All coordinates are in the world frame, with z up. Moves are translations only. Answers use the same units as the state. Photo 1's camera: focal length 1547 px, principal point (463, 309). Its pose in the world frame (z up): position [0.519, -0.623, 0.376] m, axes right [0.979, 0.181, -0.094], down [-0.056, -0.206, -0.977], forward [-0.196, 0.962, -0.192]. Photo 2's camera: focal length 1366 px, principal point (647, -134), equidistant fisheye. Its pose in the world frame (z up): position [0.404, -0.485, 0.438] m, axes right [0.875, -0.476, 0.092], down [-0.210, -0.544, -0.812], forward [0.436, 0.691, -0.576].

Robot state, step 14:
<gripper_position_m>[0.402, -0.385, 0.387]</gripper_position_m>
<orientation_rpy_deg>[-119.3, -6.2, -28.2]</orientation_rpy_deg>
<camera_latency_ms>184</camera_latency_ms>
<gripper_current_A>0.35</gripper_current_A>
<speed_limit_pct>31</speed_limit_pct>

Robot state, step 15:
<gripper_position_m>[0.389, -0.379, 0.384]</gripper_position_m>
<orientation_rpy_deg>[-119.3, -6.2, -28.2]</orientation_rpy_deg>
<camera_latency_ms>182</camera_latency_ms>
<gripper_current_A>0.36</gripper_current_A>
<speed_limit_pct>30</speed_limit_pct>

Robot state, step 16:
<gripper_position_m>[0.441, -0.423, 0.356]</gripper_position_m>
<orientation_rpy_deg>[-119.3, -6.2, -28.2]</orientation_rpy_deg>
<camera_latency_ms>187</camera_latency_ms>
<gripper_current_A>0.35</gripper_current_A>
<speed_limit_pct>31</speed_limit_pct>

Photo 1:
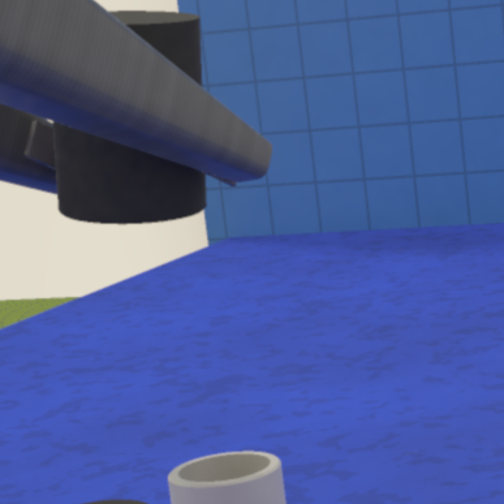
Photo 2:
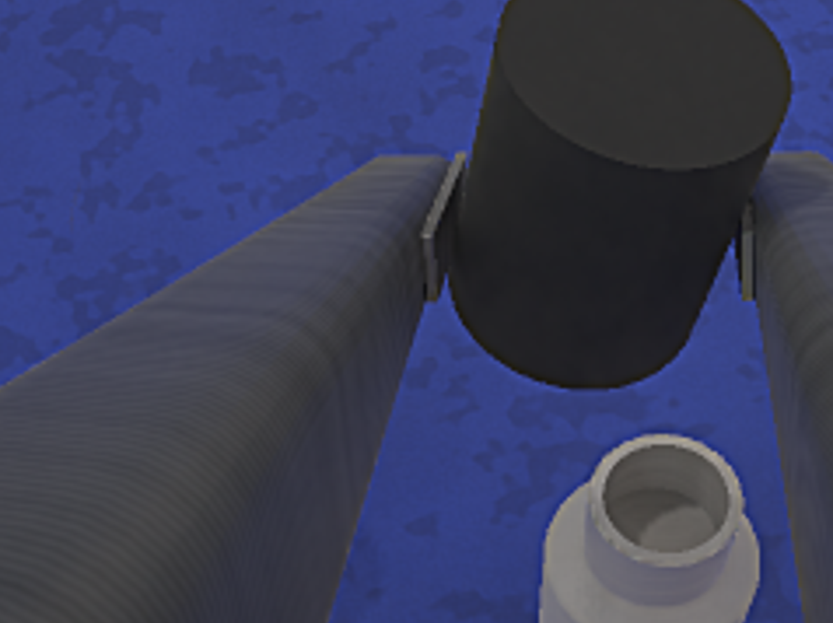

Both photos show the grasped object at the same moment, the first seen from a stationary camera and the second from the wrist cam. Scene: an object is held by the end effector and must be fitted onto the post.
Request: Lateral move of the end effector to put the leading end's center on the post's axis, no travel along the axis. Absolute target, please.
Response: [0.451, -0.427, 0.356]
